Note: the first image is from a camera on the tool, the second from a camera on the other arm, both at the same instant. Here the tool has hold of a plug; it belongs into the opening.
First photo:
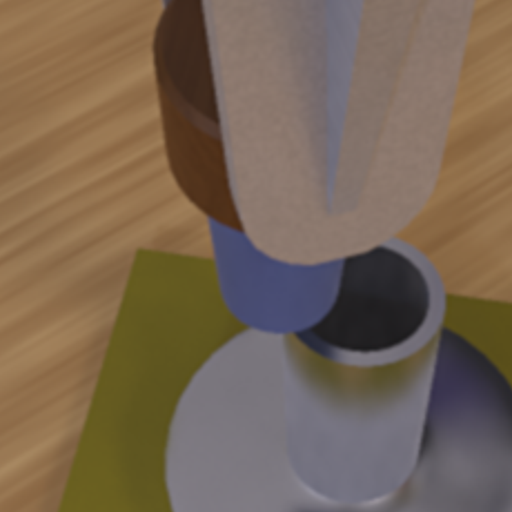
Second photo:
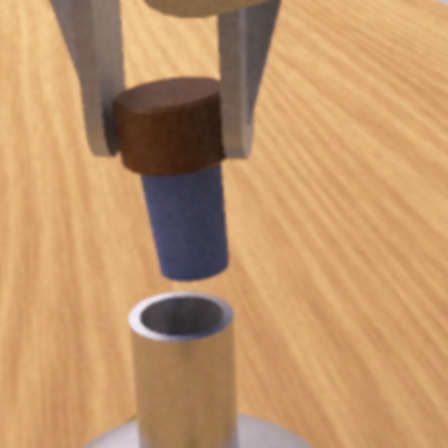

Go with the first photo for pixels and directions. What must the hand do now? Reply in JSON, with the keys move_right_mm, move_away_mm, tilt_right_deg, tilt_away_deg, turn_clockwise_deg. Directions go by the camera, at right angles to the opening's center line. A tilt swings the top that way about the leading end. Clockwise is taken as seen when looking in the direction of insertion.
{"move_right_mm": 12.6, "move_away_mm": 2.9, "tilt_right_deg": -2, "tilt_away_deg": 5, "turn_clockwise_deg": 0}

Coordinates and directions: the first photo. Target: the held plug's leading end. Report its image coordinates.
(279, 281)

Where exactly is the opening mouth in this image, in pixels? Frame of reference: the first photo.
(363, 296)

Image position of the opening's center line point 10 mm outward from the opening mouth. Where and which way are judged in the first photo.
(366, 254)

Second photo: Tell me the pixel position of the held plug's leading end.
(195, 266)

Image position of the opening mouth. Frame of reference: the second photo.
(181, 315)

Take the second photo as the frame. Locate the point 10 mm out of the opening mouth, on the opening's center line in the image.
(179, 277)

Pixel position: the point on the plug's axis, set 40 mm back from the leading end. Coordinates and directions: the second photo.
(172, 114)

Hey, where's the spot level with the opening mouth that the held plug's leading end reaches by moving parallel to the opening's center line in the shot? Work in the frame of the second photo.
(196, 291)

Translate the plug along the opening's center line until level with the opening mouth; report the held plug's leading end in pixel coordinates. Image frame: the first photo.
(280, 310)

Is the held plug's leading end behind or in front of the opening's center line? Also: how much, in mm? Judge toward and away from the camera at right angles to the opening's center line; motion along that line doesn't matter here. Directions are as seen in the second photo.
Behind, 12 mm

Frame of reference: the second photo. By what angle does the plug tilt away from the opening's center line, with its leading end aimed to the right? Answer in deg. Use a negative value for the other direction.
5.0
